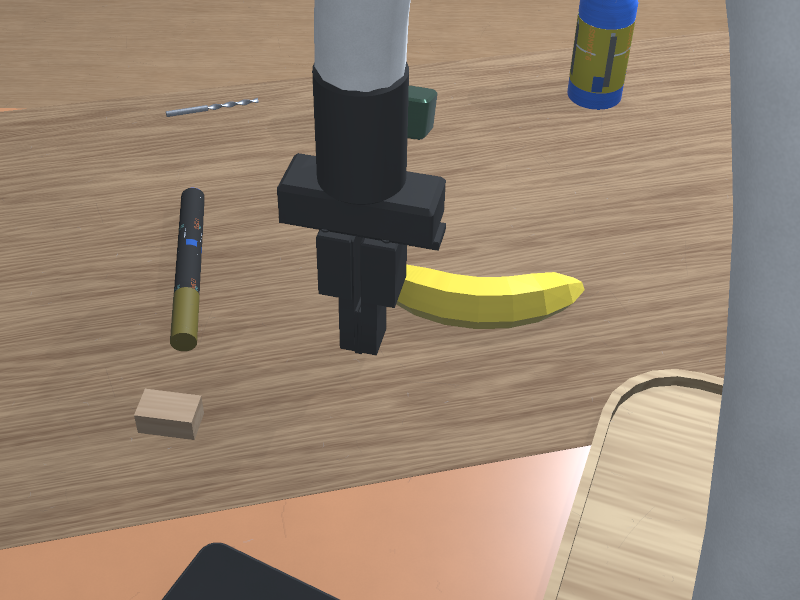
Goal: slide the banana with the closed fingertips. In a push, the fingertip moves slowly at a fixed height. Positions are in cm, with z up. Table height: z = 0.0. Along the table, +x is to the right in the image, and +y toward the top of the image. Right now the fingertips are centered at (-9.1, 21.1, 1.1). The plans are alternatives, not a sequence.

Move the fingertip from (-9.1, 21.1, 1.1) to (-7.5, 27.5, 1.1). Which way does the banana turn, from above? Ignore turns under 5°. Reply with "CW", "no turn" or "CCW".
CW

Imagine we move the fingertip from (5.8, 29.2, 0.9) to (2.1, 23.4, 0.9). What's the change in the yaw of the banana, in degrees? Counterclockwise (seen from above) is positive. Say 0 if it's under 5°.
-31

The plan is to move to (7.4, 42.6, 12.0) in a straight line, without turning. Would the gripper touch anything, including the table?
Yes.

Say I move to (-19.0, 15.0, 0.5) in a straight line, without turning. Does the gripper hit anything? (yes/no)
yes
